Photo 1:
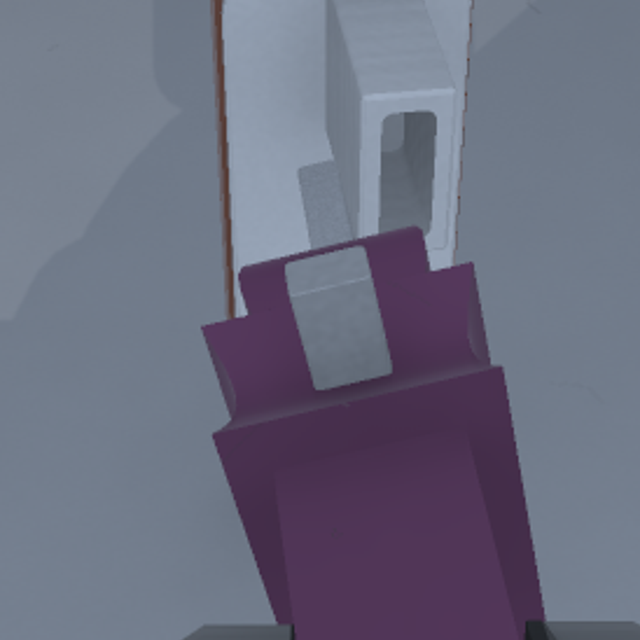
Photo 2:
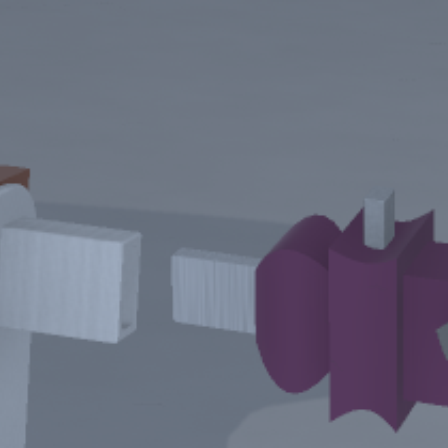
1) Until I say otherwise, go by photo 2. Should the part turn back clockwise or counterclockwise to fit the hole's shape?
clockwise

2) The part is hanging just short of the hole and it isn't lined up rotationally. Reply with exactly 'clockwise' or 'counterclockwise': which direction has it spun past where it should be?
counterclockwise

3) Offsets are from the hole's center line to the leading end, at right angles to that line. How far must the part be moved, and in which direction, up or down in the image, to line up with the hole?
1.5 mm down

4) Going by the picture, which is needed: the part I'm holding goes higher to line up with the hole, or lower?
lower

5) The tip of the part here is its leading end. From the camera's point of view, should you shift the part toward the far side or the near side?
The far side

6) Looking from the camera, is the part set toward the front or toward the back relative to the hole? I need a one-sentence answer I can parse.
It is set toward the front.

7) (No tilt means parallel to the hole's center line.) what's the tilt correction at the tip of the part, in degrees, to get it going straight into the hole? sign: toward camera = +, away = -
+2°

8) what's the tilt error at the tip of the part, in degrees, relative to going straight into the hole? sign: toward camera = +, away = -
-2°
